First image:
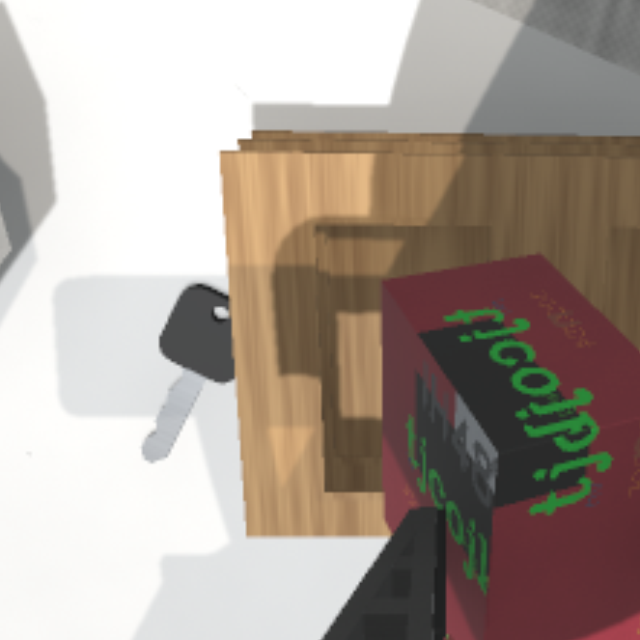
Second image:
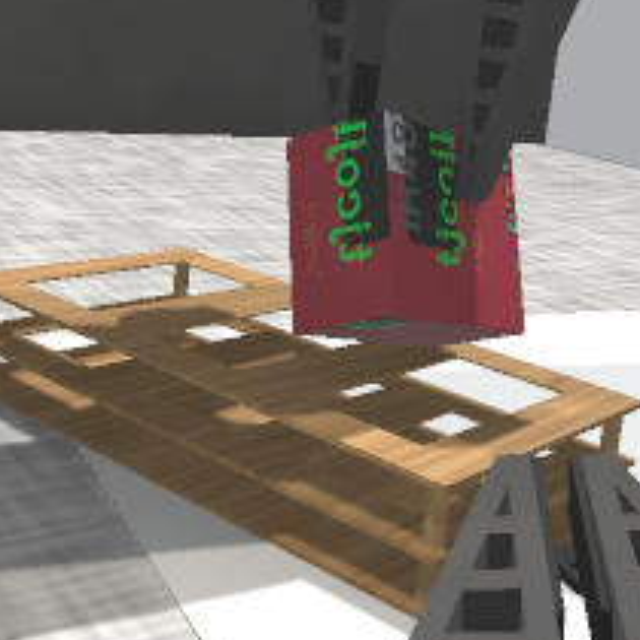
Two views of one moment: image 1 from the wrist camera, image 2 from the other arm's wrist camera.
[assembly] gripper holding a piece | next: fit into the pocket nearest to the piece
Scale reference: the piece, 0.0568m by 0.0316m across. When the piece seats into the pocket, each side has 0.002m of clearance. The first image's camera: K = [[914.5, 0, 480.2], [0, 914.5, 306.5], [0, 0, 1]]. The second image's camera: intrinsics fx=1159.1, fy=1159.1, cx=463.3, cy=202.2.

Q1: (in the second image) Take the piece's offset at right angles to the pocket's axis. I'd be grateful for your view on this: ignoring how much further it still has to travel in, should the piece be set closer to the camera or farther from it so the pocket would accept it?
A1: closer
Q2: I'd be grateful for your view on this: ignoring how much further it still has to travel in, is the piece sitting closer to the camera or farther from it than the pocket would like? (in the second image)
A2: farther
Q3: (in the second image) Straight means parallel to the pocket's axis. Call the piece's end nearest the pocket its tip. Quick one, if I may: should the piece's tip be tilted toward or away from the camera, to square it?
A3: Away
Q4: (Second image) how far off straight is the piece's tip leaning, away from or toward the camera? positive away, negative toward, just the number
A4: -24°
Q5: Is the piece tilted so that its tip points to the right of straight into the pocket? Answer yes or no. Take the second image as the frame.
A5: yes
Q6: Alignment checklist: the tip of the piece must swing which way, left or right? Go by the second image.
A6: left
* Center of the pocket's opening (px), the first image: (404, 366)
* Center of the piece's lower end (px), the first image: (457, 391)
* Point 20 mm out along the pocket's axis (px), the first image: (398, 406)
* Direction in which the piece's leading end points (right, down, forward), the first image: [-0.40, -0.49, 0.77]
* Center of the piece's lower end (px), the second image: (414, 334)
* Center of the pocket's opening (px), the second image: (443, 392)
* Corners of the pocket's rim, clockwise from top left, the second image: (307, 395), (459, 353), (565, 389), (422, 442)
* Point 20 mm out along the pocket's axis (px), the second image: (452, 316)
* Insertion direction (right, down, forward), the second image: [-0.12, 0.98, 0.17]
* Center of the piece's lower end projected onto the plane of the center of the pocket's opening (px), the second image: (409, 379)
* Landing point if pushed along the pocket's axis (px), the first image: (457, 367)
